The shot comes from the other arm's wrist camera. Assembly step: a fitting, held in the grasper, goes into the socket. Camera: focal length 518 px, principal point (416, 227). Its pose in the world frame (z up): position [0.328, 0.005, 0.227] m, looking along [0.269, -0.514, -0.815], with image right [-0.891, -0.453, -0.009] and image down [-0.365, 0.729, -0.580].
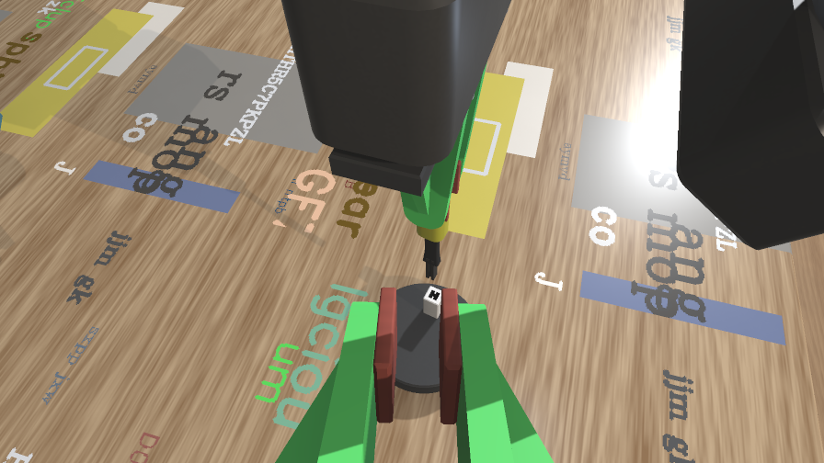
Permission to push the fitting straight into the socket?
No. Shift the fitting 1.4 mm to the right and 0.6 mm nearer to the camera. Then guide it straight in.

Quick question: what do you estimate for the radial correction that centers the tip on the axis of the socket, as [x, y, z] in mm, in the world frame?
[-1.5, -0.1, 0.0]

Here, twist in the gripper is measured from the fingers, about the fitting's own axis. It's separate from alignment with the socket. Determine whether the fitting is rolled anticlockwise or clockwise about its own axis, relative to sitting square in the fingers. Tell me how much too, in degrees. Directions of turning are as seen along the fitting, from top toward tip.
Can't tell exactly from this view: probably between 14° clockwise and 19° anticlockwise. I'd look again from closer, or from another side.

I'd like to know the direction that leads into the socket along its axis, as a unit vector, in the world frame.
[0.00, 0.00, -1.00]

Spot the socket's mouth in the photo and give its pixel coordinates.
(434, 295)

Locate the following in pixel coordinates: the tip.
(431, 276)

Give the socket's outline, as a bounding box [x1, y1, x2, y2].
[428, 290, 439, 299]

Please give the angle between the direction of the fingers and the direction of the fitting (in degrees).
1

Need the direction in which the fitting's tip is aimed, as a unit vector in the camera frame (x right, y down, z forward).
[0.01, 0.57, 0.82]

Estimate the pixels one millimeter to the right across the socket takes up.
2.3

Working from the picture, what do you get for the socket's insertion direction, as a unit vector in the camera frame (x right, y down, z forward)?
[0.01, 0.58, 0.81]

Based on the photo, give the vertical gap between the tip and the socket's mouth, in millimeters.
15.8

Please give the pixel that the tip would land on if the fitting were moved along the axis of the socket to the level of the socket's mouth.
(431, 293)

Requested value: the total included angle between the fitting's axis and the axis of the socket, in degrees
1
